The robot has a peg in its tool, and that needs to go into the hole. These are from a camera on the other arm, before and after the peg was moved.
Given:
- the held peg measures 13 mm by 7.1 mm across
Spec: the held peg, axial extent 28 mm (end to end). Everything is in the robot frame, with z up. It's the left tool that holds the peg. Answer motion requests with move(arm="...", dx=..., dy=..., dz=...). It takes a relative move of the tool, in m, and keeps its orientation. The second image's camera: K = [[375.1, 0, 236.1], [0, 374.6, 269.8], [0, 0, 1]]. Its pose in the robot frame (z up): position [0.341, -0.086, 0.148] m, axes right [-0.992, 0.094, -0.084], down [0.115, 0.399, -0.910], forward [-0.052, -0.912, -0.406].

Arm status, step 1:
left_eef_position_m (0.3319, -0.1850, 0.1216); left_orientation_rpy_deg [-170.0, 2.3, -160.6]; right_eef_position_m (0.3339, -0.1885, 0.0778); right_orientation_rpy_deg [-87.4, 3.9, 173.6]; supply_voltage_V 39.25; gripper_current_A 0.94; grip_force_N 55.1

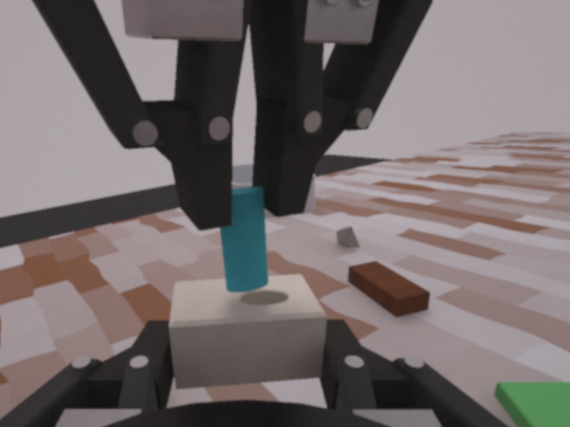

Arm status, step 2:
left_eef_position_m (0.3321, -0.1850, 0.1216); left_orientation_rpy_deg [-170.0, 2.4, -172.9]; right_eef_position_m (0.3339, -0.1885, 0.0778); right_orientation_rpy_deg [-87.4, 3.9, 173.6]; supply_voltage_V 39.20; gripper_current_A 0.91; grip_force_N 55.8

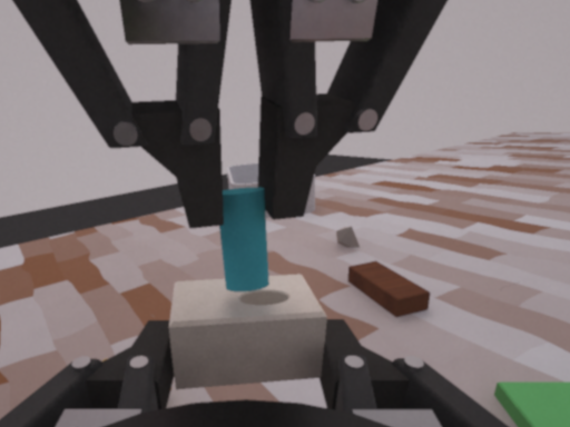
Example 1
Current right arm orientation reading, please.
[-87.4, 3.9, 173.6]
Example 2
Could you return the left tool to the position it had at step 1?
move(arm="left", dx=-0.0002, dy=0.0000, dz=0.0000)
